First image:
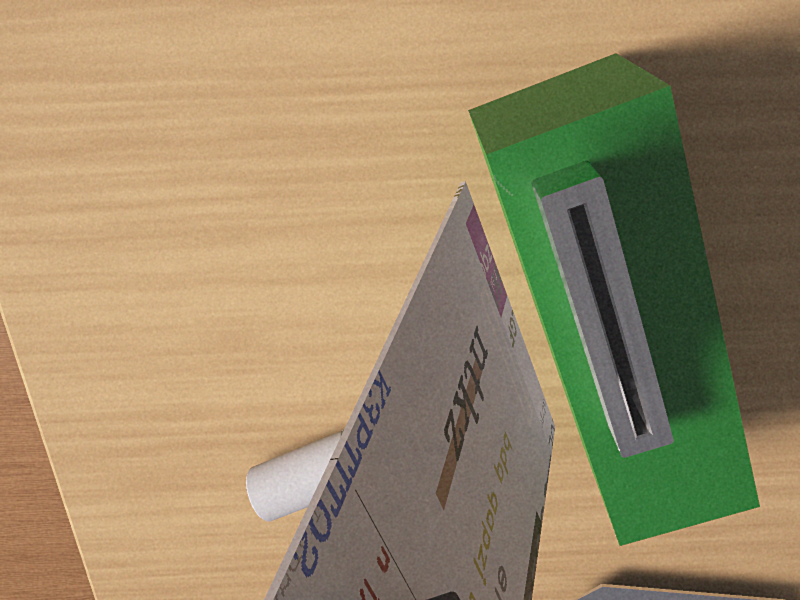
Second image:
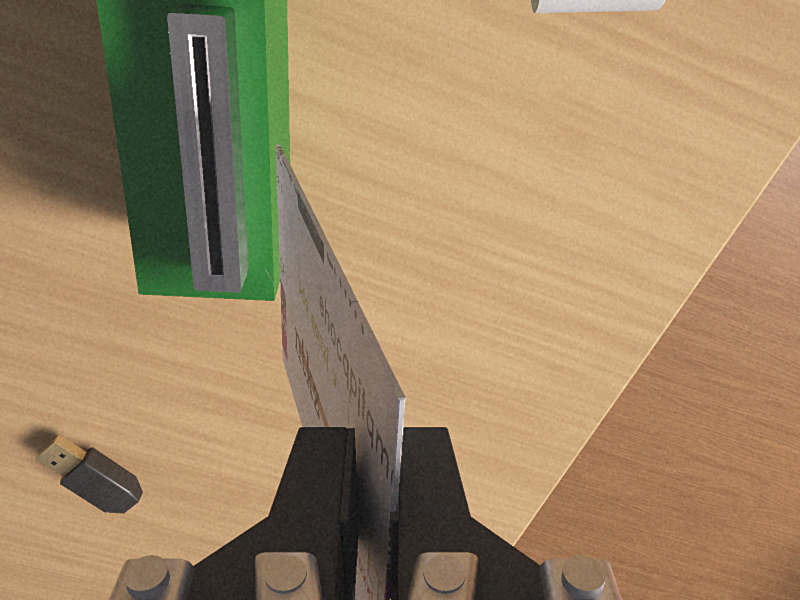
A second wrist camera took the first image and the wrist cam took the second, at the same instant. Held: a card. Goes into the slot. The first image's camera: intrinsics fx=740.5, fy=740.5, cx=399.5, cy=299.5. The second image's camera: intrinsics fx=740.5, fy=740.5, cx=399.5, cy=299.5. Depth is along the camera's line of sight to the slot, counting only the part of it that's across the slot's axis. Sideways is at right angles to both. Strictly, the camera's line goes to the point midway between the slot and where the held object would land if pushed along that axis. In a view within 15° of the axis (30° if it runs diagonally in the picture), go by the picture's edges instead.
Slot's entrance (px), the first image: (613, 331)
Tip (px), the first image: (512, 314)
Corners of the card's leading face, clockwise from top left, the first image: (463, 189), (468, 188), (553, 420), (549, 421)
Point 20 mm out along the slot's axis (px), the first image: (643, 387)
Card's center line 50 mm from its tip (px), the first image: (457, 532)
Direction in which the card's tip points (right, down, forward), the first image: [0.26, -0.54, 0.80]
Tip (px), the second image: (281, 260)
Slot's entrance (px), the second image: (207, 166)
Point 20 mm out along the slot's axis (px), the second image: (185, 202)
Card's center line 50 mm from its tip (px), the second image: (330, 395)
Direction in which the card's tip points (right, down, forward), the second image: [-0.29, -0.50, 0.81]
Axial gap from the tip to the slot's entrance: 11 mm
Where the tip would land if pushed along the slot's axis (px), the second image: (287, 239)
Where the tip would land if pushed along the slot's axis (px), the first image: (504, 288)

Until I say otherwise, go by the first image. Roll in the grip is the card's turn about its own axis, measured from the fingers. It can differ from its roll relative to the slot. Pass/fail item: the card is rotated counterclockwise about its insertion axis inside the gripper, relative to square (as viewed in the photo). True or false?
False

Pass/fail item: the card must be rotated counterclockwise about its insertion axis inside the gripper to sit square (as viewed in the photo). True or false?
True

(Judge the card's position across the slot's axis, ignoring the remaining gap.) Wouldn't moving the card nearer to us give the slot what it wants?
No

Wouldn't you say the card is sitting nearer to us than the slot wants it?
Yes

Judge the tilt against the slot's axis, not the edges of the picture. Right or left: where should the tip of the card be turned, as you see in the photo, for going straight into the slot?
left

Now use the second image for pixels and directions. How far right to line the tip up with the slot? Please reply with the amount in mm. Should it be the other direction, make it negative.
-23
